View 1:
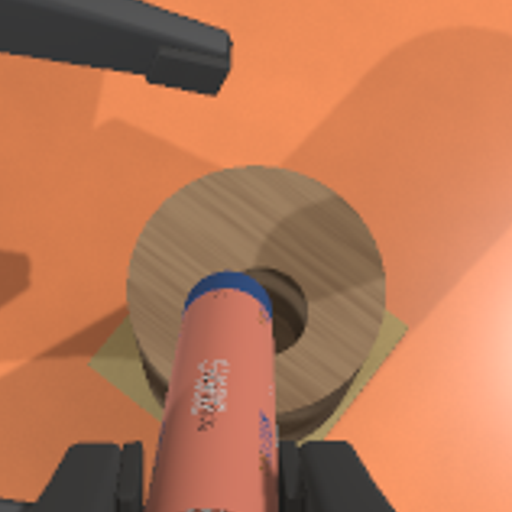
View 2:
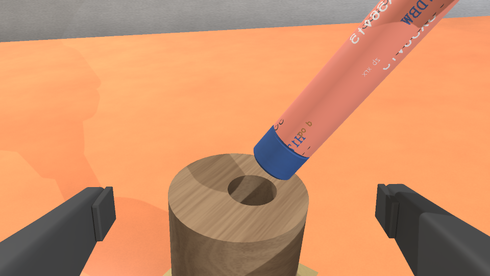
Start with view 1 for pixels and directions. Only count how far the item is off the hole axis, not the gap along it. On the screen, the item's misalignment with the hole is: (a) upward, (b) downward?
(b) downward
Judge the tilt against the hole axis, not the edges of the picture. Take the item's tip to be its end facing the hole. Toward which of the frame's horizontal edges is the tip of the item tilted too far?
Toward the top edge
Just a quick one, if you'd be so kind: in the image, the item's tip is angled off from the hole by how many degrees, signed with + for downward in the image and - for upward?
-33°
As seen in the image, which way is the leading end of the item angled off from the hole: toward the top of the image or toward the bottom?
top
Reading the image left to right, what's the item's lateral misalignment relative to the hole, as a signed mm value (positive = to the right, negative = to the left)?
-6.7 mm
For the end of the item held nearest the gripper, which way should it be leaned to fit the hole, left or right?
right
